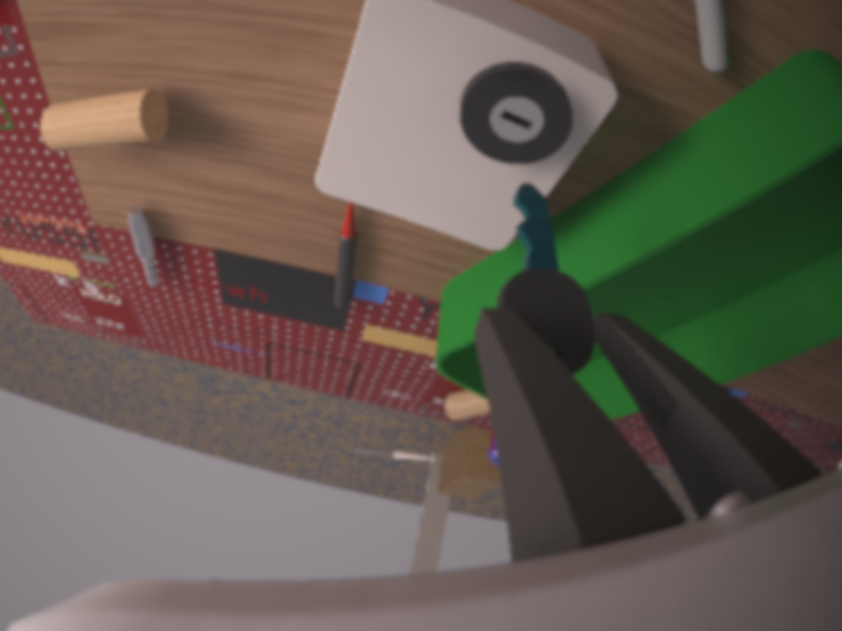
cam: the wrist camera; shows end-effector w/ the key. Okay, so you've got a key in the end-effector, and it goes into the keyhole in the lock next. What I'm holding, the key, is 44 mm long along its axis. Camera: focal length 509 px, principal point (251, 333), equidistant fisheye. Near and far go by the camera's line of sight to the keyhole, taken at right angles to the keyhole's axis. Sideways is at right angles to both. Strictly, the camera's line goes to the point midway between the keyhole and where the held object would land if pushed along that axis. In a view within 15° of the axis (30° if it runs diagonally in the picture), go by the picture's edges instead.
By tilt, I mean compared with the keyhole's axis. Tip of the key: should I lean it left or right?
Right.
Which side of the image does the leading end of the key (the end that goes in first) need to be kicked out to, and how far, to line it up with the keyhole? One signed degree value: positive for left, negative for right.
-5.1°
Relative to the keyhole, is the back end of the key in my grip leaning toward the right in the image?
Yes
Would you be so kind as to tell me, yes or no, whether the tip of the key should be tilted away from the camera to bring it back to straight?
Yes
